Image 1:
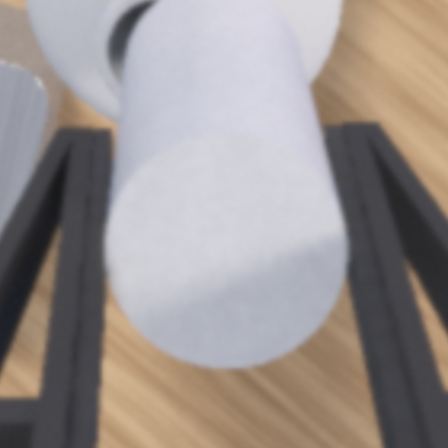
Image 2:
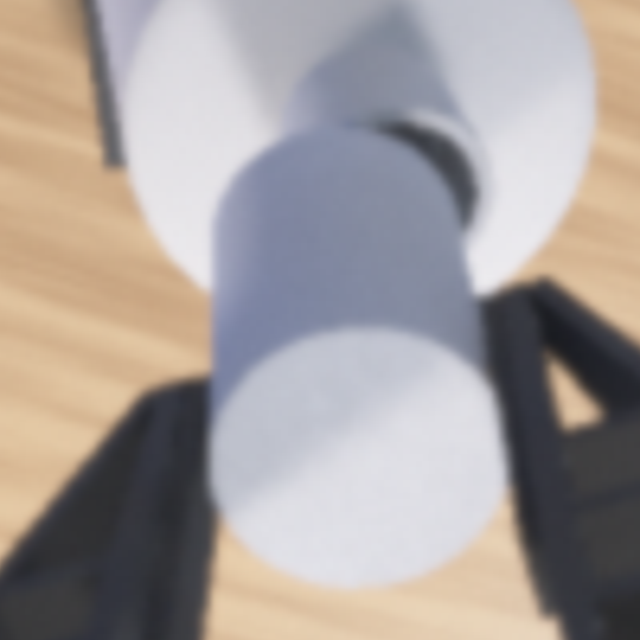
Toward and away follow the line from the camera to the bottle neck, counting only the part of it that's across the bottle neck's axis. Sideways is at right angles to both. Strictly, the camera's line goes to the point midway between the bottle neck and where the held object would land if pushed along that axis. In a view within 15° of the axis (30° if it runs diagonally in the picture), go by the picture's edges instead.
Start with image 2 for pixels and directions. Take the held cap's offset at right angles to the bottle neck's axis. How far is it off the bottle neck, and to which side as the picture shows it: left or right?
5.5 mm to the left
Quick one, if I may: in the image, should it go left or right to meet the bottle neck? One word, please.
right
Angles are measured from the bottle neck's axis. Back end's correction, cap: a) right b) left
a
